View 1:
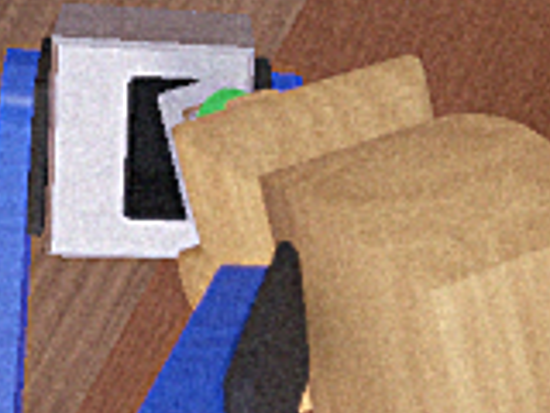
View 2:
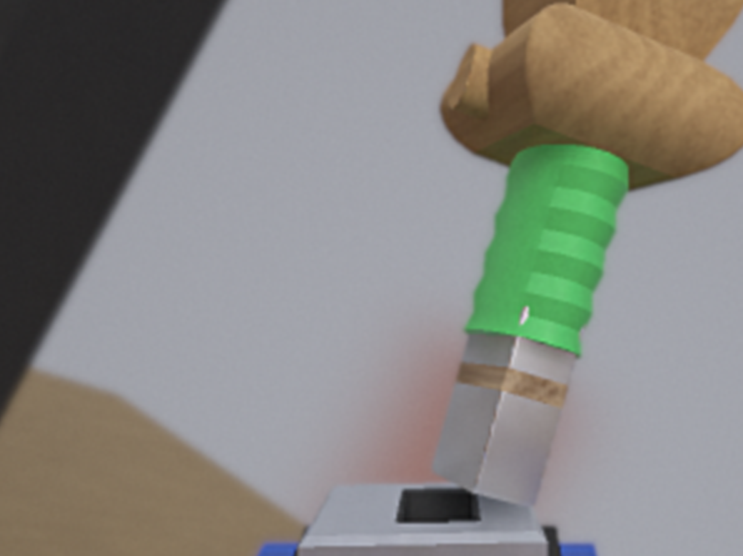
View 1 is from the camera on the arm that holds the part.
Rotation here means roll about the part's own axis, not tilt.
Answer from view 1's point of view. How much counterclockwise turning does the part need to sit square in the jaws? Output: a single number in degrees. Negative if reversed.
-12
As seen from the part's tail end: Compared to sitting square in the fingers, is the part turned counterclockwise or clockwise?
Counterclockwise
